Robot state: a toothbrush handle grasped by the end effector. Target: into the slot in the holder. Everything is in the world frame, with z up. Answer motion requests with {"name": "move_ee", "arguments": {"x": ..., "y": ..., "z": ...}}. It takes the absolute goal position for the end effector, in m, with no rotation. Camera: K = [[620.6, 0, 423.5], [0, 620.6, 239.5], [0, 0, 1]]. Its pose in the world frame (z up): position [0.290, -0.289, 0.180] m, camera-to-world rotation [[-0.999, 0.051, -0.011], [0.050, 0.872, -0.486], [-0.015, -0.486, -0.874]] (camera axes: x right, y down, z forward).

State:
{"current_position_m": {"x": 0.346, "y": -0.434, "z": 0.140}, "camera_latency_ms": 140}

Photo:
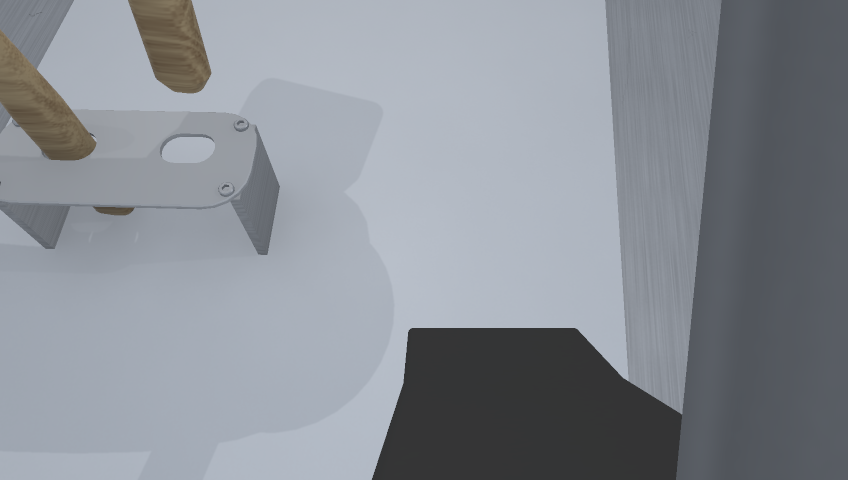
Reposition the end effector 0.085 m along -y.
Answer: {"name": "move_ee", "arguments": {"x": 0.346, "y": -0.519, "z": 0.140}}
